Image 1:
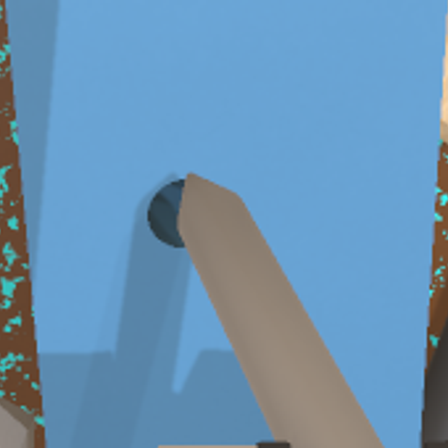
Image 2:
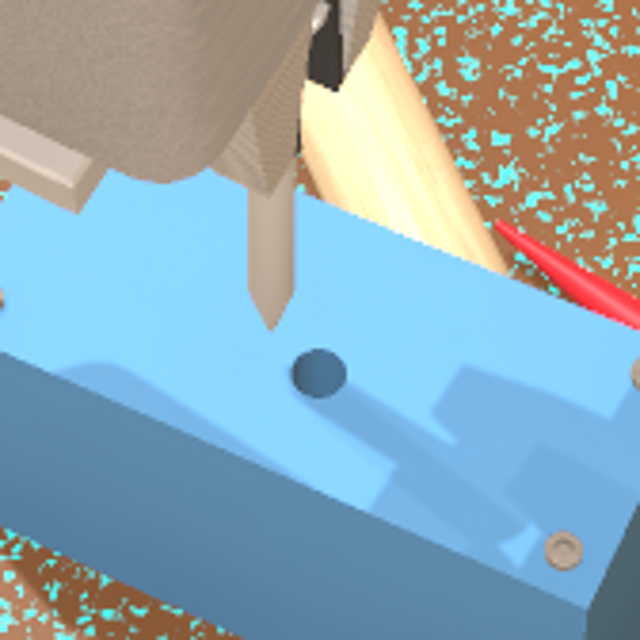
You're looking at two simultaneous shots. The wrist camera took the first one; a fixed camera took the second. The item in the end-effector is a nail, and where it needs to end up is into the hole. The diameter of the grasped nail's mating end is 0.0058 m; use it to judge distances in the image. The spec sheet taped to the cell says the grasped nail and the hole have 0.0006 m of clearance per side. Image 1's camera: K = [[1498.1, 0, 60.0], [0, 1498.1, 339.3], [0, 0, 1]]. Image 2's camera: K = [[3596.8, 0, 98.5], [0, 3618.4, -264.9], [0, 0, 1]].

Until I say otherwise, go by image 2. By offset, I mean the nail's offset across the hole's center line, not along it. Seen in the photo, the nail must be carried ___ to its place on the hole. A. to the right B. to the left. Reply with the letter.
A
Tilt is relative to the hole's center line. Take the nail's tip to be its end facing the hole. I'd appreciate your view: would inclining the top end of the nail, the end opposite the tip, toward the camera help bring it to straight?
Yes
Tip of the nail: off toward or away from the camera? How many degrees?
Toward, 5°
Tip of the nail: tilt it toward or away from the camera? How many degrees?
Away, 5°
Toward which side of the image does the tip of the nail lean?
Left
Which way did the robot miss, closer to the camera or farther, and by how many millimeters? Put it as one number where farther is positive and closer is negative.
+2.9 mm
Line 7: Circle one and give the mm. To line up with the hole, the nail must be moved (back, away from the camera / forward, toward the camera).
Forward, toward the camera, 2.9 mm
